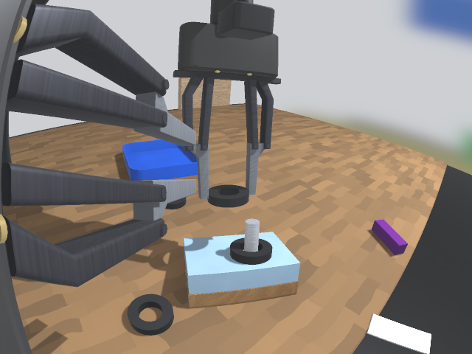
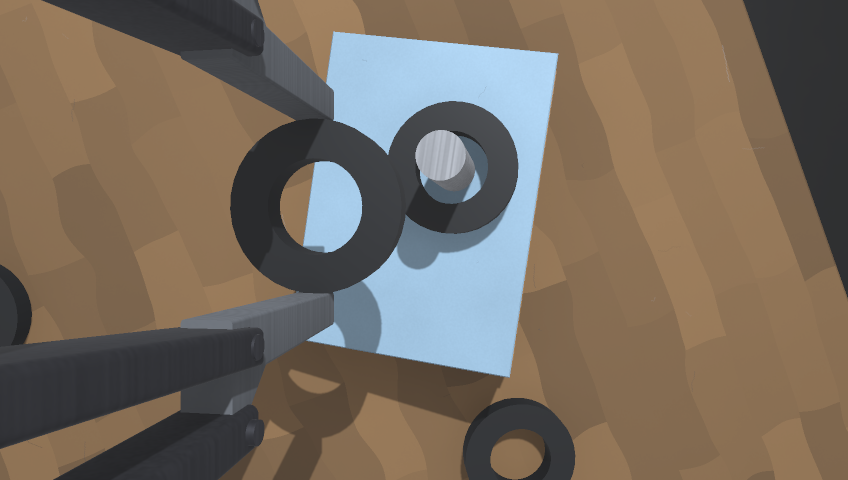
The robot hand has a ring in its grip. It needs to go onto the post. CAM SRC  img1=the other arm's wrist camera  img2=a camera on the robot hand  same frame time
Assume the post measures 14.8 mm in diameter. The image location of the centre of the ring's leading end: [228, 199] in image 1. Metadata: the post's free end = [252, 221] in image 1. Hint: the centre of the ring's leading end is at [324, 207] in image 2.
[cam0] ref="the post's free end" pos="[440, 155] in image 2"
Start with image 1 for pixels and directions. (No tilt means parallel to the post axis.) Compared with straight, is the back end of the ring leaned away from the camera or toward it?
Toward the camera

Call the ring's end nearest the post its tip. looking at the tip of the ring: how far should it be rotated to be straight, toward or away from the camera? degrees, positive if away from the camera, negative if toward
-4.4°

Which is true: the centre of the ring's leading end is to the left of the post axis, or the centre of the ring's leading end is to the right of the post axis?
left

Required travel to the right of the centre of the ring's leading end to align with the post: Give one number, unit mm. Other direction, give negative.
26.2

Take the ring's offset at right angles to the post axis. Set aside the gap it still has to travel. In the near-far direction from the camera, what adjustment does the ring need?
Move it nearer the camera.

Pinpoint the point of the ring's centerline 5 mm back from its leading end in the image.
[228, 195]

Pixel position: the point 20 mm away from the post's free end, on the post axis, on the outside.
[253, 202]

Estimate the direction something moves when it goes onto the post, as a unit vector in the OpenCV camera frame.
[-0.02, 0.98, 0.22]

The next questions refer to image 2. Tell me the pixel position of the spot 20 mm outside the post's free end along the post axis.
[430, 144]

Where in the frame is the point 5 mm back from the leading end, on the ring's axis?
[319, 206]

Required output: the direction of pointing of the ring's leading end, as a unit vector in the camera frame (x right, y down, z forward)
[0.09, -0.05, 0.99]

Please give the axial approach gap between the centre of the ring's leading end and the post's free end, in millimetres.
16.1 mm

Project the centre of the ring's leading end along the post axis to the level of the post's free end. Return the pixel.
[341, 209]

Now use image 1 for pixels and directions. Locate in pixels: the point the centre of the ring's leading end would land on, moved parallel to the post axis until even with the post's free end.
[228, 213]
